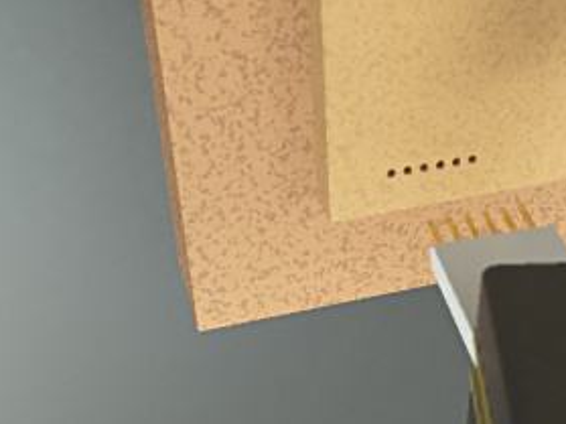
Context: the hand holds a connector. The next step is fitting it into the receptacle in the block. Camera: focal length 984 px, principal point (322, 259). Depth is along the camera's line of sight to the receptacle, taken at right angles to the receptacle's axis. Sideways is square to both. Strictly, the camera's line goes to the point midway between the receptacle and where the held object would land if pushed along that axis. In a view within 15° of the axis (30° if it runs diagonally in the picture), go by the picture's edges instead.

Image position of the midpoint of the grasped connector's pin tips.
(475, 214)
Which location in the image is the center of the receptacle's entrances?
(432, 166)
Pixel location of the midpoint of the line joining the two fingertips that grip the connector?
(555, 346)
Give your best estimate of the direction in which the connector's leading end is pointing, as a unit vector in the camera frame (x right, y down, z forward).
[-0.21, -0.64, 0.74]
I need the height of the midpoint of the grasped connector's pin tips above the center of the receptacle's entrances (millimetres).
16.1 mm
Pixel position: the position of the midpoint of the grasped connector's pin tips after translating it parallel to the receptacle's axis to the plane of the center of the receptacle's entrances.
(432, 159)
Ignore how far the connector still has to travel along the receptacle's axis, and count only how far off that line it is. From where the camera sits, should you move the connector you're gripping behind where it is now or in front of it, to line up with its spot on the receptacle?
Behind
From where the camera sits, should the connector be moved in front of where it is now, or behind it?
behind
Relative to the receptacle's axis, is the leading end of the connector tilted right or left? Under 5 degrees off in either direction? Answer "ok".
Right
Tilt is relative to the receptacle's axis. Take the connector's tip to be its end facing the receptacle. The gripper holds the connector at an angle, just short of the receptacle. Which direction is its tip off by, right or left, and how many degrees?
Right, 7 degrees
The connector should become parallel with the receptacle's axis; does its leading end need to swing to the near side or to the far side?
Far side
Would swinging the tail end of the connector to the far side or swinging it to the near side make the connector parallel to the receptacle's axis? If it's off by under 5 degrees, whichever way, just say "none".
none
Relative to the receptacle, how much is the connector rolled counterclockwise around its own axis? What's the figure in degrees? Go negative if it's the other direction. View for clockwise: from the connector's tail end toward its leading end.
1
